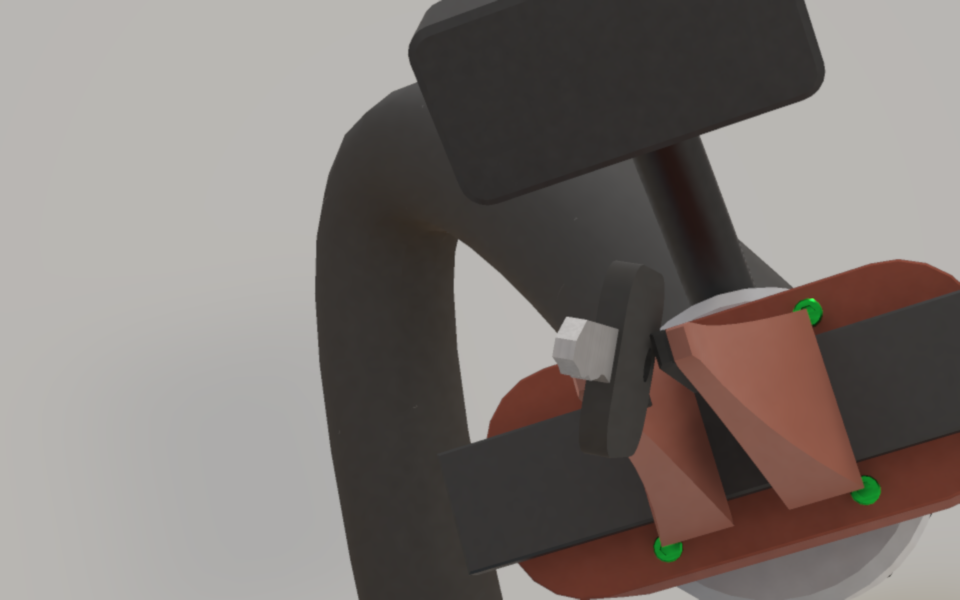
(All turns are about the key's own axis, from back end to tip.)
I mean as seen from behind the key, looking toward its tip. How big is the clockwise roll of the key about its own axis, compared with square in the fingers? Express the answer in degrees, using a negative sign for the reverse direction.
-27
